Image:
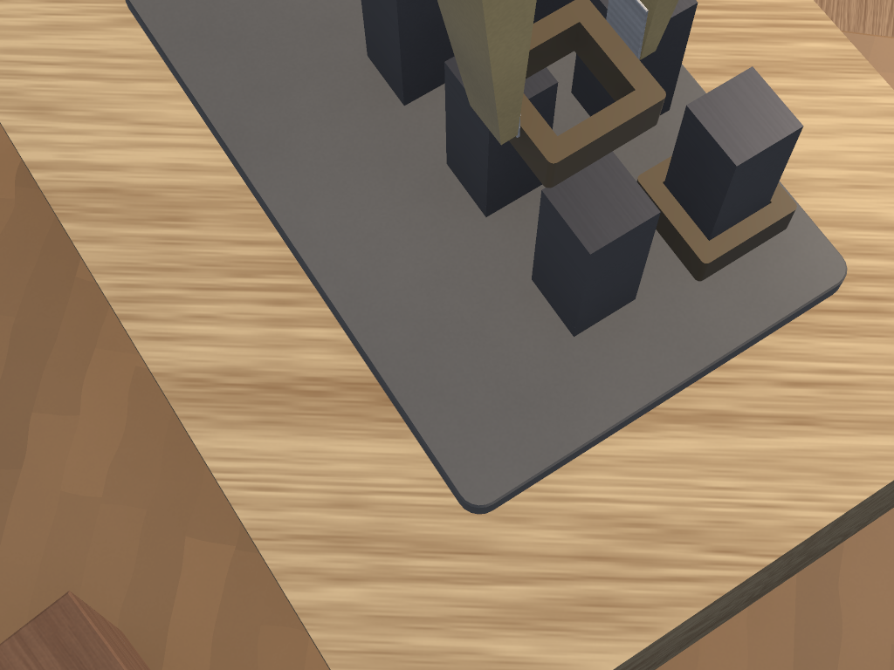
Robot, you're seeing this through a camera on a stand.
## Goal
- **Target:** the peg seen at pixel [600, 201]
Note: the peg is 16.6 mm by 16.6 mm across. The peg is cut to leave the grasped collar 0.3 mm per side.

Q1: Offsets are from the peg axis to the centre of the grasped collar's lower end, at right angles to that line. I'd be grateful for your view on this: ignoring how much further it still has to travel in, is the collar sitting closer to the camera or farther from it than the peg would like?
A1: farther

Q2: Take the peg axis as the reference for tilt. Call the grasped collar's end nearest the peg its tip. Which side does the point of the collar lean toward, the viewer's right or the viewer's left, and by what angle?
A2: The viewer's left, 2°

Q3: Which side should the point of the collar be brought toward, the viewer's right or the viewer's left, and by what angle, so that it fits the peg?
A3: The viewer's right, 2°

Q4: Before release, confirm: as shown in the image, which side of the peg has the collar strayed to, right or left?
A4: Left

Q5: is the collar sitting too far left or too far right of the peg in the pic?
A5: too far left

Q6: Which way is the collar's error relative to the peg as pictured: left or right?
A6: Left
